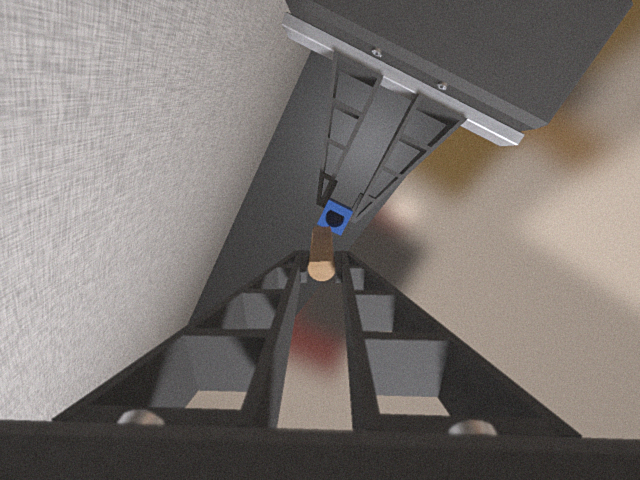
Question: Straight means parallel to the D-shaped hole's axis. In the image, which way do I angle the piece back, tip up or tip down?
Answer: Tip down
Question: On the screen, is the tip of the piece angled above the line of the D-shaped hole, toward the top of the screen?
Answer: Yes
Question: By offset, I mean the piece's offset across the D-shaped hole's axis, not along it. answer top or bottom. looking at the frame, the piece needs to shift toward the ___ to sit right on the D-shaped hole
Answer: top
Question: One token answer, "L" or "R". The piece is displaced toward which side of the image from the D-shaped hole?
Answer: L
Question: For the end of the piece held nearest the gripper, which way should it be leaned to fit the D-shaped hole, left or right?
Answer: left
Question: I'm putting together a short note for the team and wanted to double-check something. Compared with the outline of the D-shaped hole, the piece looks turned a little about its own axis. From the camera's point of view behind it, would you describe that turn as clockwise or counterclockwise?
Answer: Counterclockwise
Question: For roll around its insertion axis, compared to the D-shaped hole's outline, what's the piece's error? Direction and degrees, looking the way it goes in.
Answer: Counterclockwise 27°
